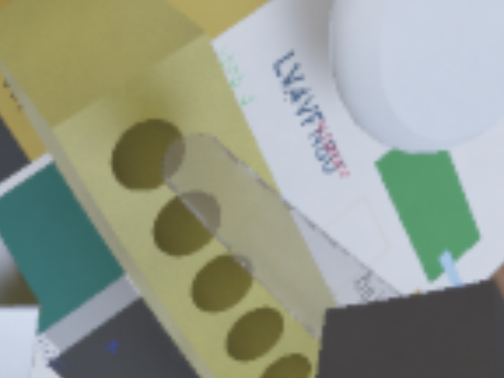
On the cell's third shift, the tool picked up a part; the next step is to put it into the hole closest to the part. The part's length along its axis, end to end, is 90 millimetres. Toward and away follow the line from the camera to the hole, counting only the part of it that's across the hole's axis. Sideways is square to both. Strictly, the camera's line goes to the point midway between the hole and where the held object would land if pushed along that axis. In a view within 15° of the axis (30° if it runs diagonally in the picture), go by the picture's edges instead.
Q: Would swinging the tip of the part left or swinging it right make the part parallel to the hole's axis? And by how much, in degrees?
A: Left, 1 degree
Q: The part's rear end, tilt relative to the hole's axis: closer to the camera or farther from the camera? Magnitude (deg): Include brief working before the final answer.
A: If it were straight, the part would be seen about 40° from end-on
It's seen about 33° from end-on
Its rear end leans 40 - 33 = 7° closer to the camera, so its tip points farther from the camera
Answer: Closer, 7 degrees
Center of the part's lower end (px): (191, 161)
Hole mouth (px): (148, 155)
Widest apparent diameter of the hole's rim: 80 px
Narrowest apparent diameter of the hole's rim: 65 px
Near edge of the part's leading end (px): (173, 142)
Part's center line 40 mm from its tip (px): (313, 276)
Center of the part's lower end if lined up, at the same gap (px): (170, 178)
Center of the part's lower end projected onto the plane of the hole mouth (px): (169, 140)
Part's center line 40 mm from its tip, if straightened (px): (333, 291)
